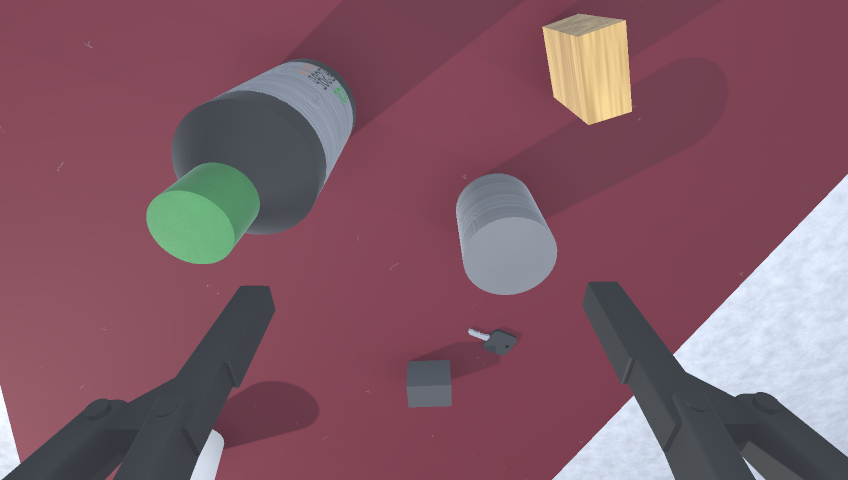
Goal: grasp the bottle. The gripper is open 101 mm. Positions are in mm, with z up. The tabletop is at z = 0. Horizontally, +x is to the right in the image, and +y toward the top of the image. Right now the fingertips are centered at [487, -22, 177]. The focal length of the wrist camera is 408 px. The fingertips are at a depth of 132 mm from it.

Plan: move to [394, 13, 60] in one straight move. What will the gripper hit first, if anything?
The bottle

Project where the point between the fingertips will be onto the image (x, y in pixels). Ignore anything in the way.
[248, 102]
